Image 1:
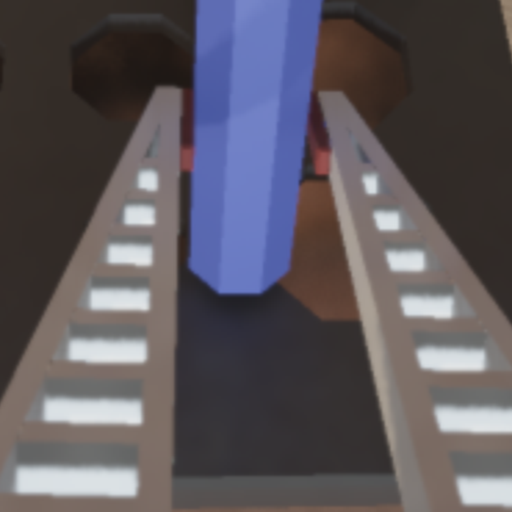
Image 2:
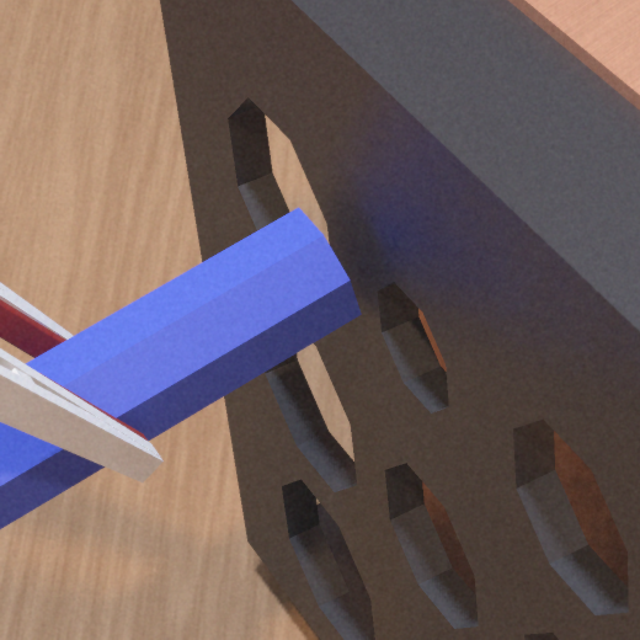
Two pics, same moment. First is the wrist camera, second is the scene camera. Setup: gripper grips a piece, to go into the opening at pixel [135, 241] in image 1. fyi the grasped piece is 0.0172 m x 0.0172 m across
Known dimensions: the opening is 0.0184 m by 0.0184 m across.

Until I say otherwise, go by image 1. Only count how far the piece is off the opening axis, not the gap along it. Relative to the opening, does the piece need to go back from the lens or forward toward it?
Back from the lens, 3 mm.
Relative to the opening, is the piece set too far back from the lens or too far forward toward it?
Too far forward toward the lens, 3 mm.
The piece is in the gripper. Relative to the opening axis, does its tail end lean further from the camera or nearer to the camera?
further
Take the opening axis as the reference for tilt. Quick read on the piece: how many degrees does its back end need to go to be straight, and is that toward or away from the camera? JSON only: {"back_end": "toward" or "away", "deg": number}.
{"back_end": "toward", "deg": 10}
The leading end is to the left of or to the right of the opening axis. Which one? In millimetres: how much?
19 mm right
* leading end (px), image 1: (238, 253)
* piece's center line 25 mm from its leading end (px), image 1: (245, 159)
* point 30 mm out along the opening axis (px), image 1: (132, 154)
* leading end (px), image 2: (325, 263)
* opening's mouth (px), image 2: (412, 348)
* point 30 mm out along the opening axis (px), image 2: (214, 435)
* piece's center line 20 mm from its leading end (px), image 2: (201, 335)
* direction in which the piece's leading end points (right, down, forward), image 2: [0.82, -0.49, 0.31]
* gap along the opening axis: 3 mm
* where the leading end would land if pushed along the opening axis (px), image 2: (345, 255)
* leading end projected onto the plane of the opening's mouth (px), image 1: (237, 261)
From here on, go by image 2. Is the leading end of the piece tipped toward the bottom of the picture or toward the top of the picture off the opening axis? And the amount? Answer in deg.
7 deg up
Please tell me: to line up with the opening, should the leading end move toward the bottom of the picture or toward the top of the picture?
down
